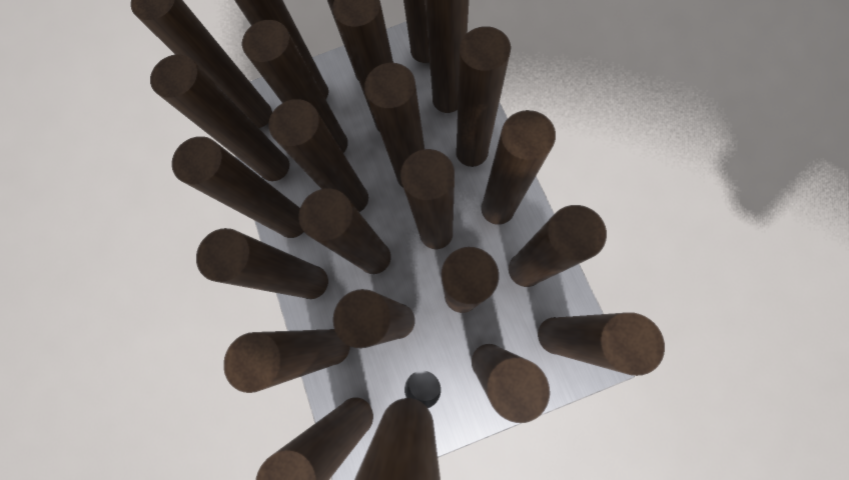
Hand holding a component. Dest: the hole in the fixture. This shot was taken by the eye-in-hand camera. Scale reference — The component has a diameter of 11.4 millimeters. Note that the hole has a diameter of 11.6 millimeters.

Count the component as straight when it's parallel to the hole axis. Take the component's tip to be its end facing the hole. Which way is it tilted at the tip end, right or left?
left

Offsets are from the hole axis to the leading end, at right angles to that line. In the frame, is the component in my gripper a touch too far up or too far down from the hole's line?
down

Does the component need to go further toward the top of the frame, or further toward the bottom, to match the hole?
Further toward the top
